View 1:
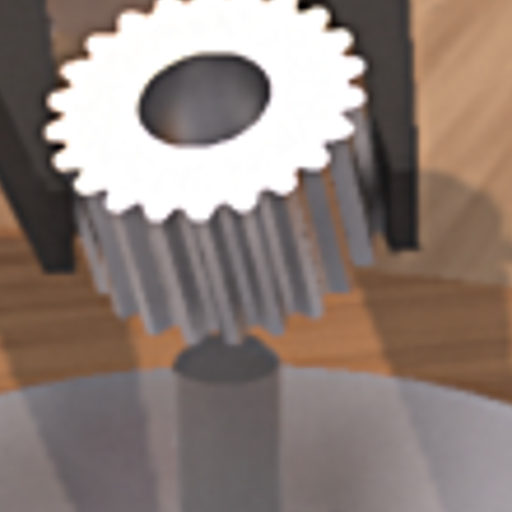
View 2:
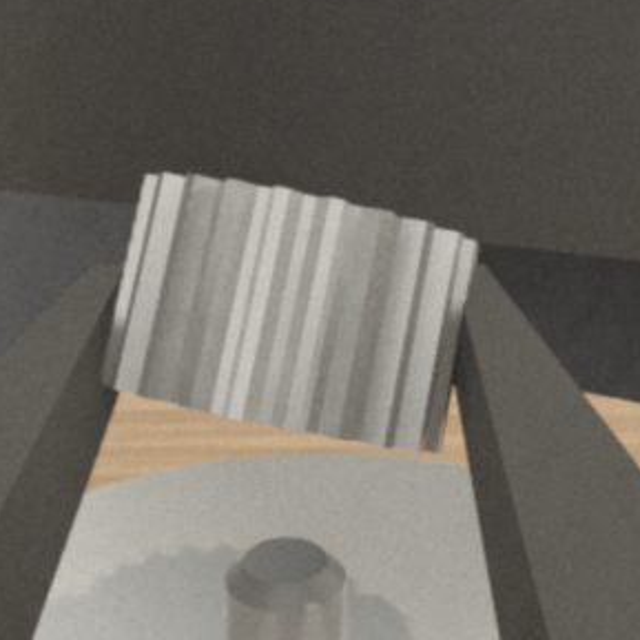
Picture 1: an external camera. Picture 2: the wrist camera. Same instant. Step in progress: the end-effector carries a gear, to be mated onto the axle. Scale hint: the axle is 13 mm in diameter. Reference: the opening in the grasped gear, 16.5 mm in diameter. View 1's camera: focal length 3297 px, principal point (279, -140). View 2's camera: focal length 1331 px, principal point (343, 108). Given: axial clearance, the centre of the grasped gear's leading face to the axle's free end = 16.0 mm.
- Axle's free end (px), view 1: (226, 346)
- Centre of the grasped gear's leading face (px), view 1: (237, 226)
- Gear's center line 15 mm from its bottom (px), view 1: (214, 139)
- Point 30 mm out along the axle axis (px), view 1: (220, 112)
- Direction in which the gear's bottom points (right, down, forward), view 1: [0.17, 0.74, 0.65]
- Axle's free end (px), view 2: (285, 559)
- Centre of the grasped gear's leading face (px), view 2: (269, 416)
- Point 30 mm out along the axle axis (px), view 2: (282, 294)
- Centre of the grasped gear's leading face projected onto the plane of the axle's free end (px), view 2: (271, 552)
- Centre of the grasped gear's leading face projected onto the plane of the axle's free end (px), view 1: (240, 350)

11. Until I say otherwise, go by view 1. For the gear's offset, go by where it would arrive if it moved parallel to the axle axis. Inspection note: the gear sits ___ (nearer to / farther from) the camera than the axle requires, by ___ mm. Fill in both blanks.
Nearer to, 1 mm

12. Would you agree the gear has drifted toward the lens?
Yes

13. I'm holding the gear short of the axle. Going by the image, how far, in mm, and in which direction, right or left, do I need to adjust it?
2 mm, left

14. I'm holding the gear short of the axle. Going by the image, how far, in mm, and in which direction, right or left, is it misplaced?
2 mm, right

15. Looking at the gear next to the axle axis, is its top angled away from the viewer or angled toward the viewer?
Toward

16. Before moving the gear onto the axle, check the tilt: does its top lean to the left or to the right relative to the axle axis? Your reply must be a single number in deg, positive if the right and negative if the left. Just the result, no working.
-9

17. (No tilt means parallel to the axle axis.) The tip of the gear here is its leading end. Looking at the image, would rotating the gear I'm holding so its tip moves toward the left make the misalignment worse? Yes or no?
No

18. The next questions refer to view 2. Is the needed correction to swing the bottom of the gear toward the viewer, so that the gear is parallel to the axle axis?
No

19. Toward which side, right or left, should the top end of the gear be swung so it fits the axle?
left
